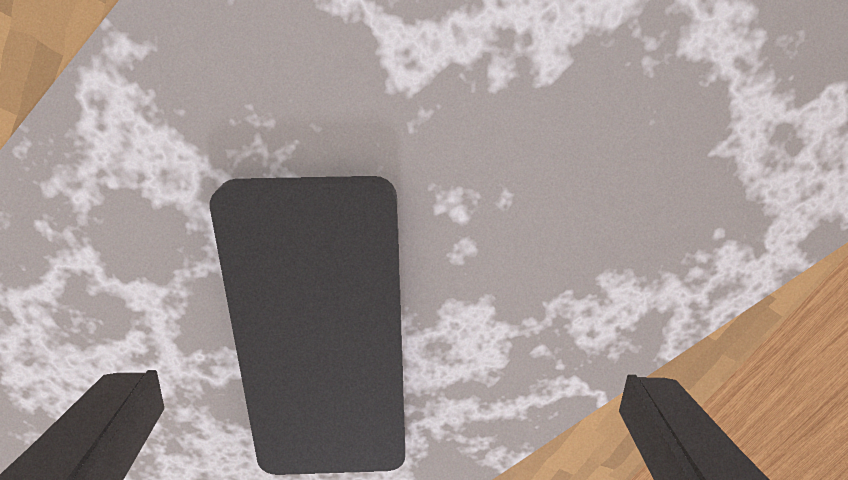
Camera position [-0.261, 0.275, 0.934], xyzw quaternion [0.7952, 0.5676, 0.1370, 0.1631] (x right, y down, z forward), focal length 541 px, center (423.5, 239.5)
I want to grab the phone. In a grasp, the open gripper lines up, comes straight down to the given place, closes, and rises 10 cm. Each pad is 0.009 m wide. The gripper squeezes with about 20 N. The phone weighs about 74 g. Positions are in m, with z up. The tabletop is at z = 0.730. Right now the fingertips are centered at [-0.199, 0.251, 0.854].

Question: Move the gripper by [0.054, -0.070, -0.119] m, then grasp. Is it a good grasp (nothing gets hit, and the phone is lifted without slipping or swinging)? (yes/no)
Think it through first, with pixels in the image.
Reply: Open fingertips: [193, 343] and [389, 345]
Their height above the table: 0.005 m
Way in: a finger hits the phone at [392, 357].
Answer: no

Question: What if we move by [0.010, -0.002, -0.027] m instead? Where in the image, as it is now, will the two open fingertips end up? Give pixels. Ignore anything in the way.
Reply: [224, 344] and [581, 348]

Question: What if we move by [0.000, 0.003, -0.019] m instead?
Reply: [210, 326] and [604, 331]

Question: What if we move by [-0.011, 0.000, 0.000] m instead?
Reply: [129, 341] and [611, 347]

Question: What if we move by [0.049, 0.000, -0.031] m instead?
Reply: [301, 446] and [610, 447]

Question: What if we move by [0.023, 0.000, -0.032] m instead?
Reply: [259, 371] and [591, 374]

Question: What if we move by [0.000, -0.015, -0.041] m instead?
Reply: [174, 297] and [507, 302]
